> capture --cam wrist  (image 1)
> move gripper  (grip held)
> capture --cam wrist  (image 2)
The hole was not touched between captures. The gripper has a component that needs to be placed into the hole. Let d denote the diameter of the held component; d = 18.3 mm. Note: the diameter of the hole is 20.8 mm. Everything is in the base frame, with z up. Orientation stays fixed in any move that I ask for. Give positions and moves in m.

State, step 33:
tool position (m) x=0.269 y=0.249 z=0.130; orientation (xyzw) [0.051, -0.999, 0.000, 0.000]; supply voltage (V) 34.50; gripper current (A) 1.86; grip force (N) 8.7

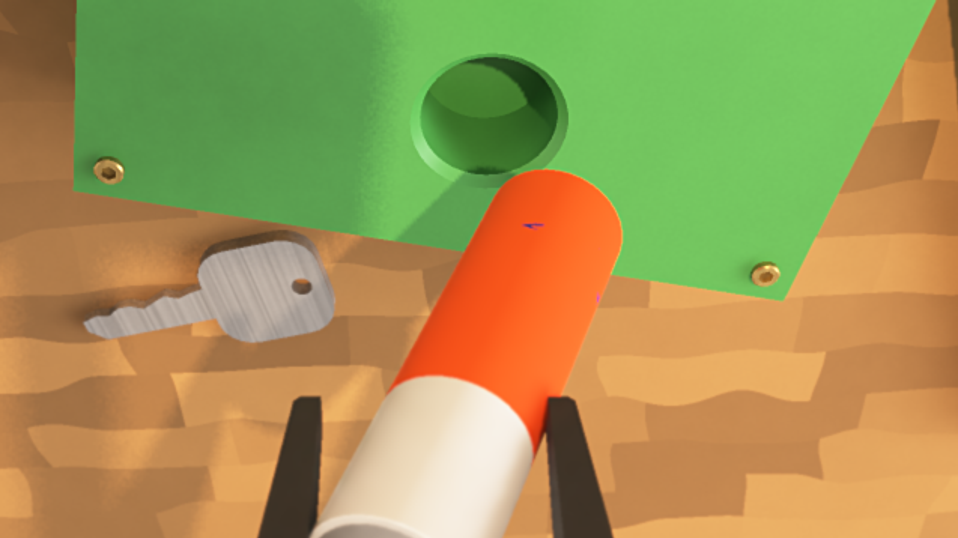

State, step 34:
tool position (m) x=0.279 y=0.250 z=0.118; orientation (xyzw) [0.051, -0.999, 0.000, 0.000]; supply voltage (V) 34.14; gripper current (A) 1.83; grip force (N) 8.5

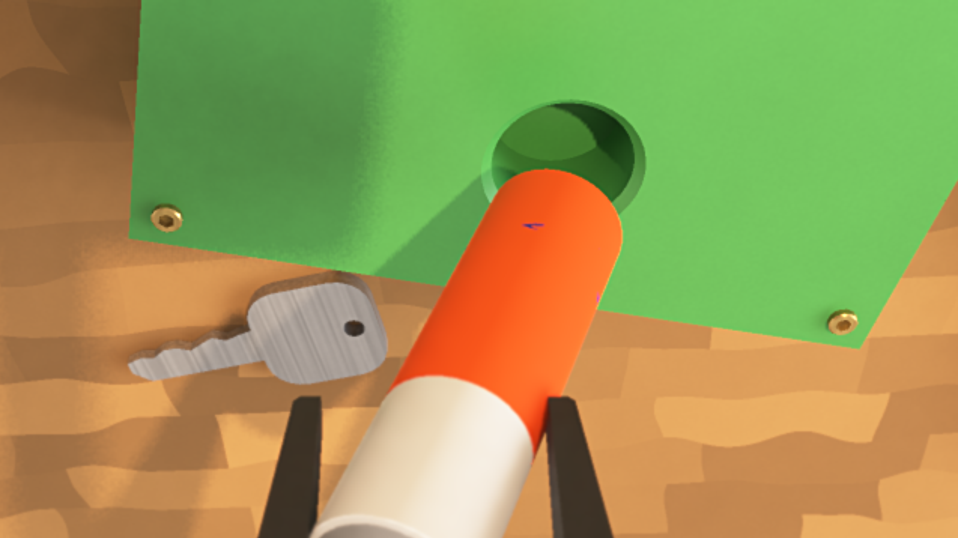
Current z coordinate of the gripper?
0.118
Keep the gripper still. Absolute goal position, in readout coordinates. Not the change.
x=0.279 y=0.250 z=0.118
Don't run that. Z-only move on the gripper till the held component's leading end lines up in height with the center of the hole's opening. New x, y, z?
x=0.279 y=0.250 z=0.100
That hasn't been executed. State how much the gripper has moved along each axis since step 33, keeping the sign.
x=0.010 y=0.001 z=-0.012
